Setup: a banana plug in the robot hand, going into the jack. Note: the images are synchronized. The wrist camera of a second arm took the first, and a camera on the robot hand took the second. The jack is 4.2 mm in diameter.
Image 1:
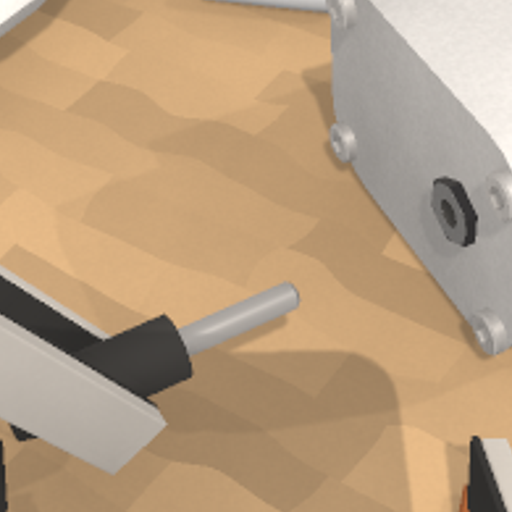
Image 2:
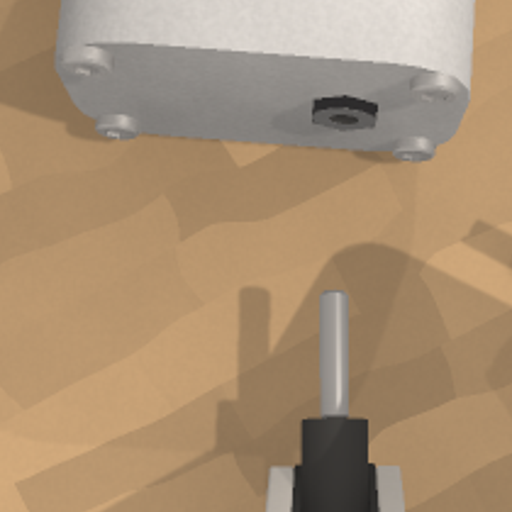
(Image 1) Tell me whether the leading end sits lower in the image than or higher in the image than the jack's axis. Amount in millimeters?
lower, 2.7 mm
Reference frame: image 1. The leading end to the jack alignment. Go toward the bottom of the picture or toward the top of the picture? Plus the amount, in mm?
up, 2.7 mm
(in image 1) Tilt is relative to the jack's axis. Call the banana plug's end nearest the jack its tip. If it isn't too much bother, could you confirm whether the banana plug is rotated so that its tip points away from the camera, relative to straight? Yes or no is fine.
Yes
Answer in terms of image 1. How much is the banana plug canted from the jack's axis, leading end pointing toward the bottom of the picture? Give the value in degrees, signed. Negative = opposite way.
-3
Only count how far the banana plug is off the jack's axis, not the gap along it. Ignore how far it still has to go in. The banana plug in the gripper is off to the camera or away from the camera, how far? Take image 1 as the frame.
Away from the camera, 2.7 mm.
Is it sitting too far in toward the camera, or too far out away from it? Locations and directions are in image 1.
Too far out away from it
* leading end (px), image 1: (295, 293)
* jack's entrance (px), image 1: (448, 213)
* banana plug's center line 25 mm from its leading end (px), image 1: (128, 367)
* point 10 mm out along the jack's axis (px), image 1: (384, 237)
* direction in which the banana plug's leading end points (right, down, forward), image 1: [0.88, -0.38, 0.29]
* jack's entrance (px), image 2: (344, 119)
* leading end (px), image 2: (333, 291)
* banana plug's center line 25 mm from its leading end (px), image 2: (335, 471)
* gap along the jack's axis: 23.9 mm
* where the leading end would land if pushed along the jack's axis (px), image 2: (345, 127)
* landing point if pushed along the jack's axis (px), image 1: (448, 234)
